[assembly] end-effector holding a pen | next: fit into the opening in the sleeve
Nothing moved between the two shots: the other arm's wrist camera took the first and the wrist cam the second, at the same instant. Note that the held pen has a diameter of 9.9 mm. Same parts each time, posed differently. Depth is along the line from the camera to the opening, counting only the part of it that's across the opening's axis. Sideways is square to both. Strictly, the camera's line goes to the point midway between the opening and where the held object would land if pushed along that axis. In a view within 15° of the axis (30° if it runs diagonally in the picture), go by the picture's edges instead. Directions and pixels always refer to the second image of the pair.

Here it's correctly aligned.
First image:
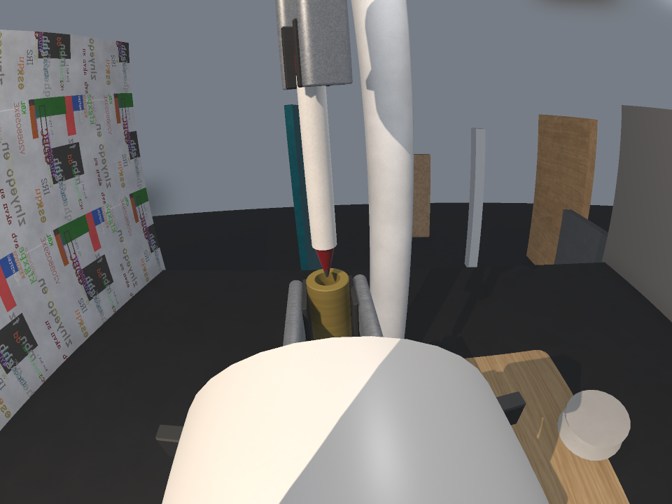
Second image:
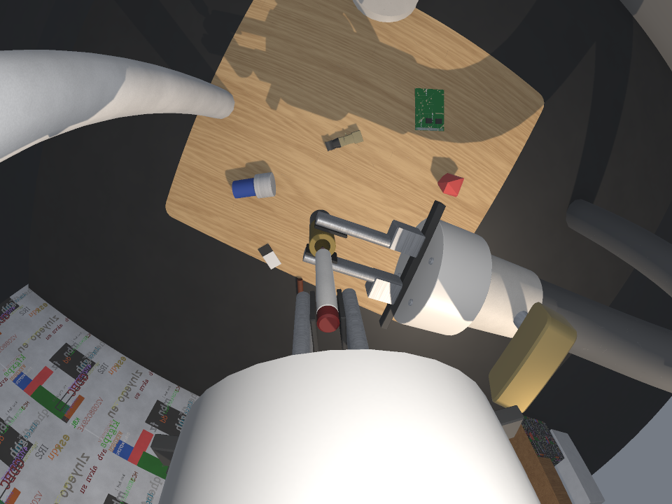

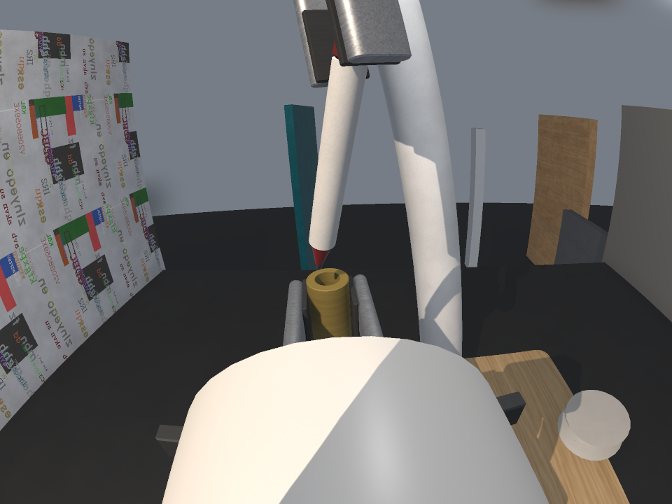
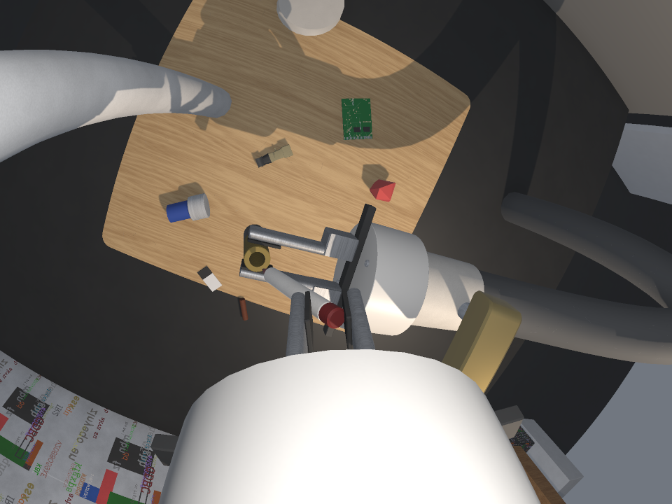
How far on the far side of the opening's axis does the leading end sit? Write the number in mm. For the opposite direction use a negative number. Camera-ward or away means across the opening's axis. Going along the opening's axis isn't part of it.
5
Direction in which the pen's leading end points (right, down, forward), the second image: [-0.54, -0.19, 0.82]

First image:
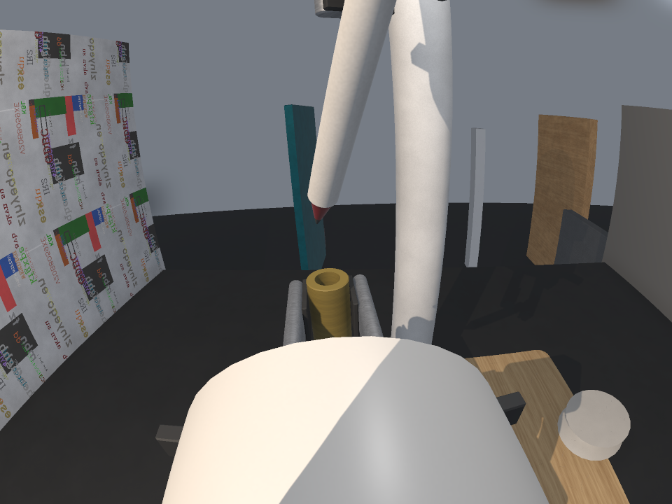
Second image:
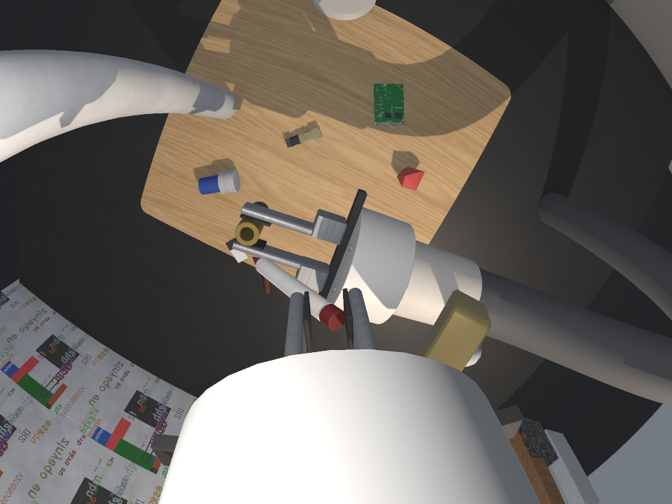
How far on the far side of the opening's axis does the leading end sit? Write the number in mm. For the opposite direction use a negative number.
0
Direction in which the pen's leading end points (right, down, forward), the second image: [-0.61, -0.30, 0.74]

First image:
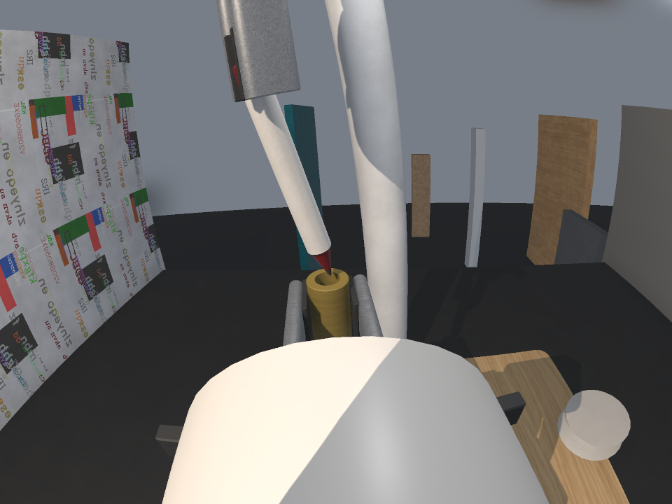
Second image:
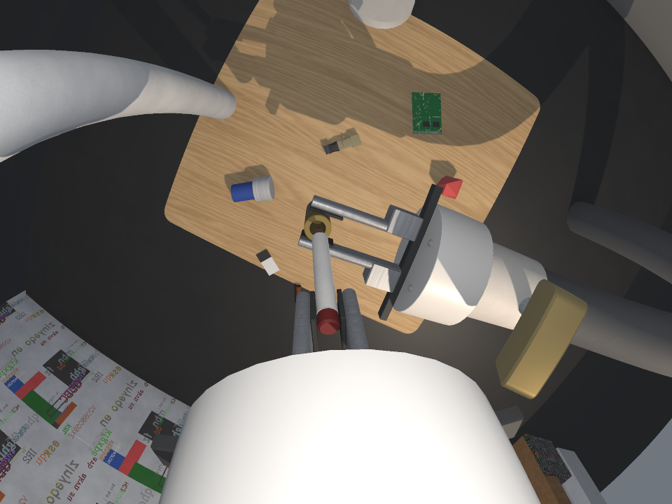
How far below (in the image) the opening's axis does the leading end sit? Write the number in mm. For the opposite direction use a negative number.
-1
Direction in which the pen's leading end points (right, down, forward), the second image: [-0.09, -0.55, 0.83]
